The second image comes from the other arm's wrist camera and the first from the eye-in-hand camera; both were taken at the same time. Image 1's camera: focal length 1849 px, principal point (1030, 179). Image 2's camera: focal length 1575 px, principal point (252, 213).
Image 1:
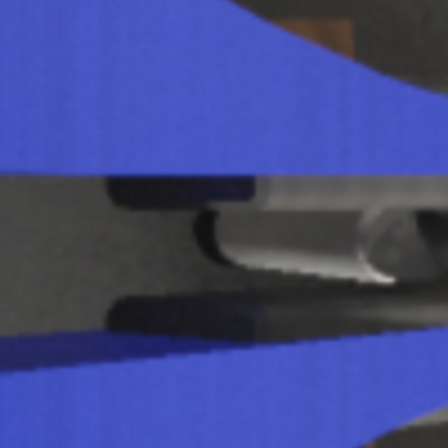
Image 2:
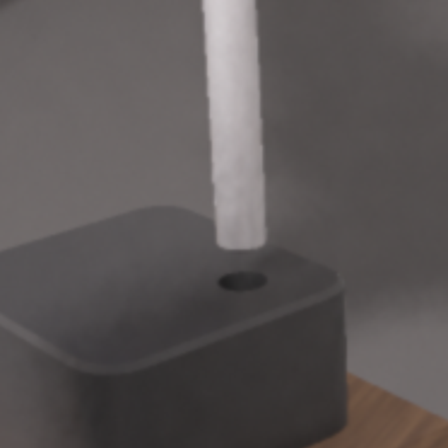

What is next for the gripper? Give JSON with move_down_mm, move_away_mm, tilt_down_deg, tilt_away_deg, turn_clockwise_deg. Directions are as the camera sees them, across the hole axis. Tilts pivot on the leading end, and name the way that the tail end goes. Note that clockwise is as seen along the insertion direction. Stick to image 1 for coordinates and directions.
{"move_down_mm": 0.1, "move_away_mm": 0.0, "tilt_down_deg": 0, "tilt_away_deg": 0, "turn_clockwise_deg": 0}
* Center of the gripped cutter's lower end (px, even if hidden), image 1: (251, 228)
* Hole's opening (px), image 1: (233, 229)
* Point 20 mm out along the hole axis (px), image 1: (314, 234)
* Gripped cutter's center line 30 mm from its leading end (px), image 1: (387, 238)
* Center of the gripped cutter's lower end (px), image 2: (241, 245)
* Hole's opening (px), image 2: (242, 281)
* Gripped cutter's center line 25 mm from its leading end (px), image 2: (231, 43)
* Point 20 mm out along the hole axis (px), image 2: (234, 124)
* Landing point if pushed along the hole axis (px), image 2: (243, 281)
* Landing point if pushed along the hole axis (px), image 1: (233, 227)
